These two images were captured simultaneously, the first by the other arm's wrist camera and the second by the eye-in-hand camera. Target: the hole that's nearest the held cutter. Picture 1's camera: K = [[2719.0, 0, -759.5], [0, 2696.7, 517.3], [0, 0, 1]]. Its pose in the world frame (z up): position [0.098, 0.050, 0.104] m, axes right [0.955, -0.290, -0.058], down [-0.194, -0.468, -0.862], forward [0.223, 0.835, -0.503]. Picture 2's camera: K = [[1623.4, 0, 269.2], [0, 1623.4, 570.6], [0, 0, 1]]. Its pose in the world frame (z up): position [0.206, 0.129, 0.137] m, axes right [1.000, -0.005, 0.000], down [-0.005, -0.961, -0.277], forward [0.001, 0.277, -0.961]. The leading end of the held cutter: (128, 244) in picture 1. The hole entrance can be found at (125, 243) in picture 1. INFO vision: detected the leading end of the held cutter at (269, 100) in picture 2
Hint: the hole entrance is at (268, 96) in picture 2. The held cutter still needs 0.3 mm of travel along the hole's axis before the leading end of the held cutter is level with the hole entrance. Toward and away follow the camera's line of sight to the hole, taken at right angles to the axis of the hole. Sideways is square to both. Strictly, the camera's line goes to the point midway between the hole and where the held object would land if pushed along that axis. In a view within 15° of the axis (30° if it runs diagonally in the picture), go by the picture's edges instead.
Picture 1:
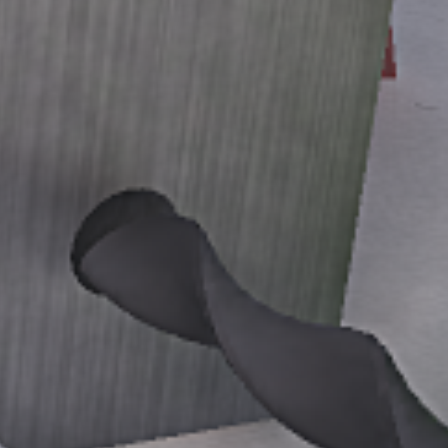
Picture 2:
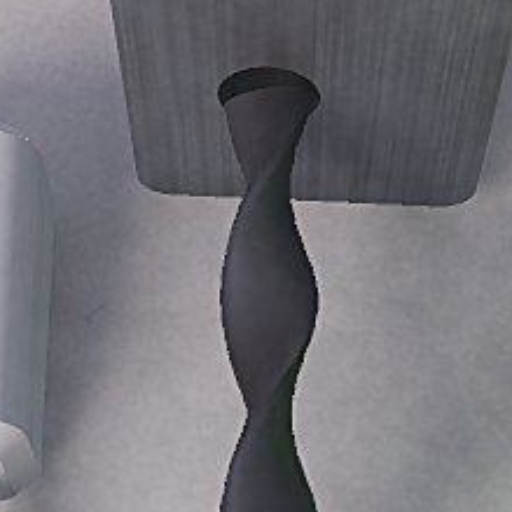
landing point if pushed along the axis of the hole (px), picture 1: (126, 243)
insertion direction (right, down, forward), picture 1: [-0.24, -0.48, 0.85]
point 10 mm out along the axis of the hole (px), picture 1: (199, 299)
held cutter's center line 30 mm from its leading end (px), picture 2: (269, 437)
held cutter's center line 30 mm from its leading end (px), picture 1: (394, 425)
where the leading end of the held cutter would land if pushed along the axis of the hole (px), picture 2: (269, 96)
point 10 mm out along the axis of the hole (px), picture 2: (262, 204)

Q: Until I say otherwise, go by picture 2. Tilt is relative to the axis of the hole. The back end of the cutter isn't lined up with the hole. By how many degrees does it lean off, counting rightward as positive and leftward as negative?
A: +3°

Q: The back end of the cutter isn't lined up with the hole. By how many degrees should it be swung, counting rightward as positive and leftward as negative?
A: -3°

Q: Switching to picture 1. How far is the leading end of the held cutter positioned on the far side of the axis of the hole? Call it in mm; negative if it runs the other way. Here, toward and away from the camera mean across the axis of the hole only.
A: +0.1

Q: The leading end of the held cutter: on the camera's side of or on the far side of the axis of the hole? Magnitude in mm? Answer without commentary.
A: far side, 0.1 mm
